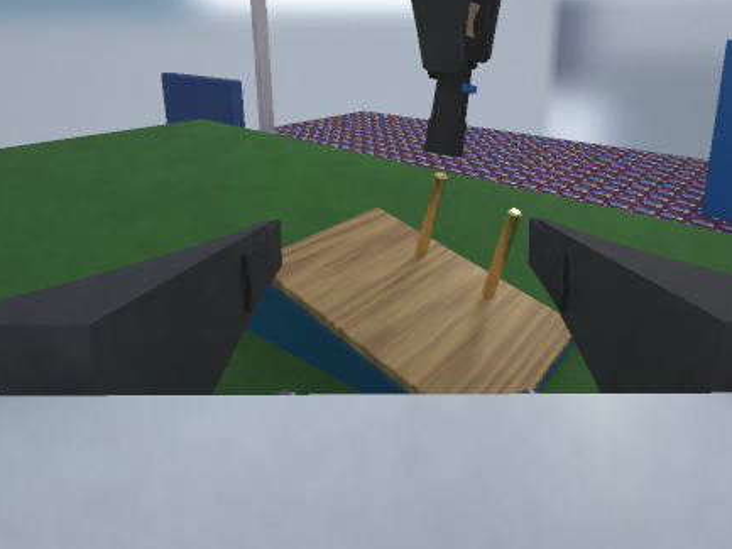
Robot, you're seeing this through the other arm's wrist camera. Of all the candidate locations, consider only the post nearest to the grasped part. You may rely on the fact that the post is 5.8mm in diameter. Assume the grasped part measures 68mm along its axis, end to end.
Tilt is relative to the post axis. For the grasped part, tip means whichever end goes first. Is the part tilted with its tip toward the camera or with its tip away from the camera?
It's tilted 19° with its tip toward the camera.
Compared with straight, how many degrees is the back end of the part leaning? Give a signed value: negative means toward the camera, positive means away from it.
+19°
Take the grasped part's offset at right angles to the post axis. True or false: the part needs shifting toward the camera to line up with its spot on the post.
True
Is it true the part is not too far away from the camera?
No
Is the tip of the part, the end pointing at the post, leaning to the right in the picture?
Yes
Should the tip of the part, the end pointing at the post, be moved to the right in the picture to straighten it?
No
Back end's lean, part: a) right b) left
b
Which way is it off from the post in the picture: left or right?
Left
